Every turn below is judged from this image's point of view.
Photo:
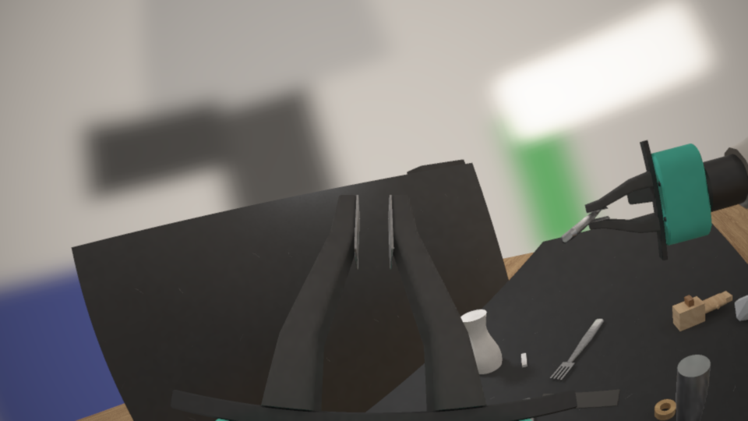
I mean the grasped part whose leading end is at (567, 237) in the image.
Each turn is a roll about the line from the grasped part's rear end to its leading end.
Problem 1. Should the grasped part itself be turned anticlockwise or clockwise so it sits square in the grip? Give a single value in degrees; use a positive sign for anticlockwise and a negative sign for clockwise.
-28
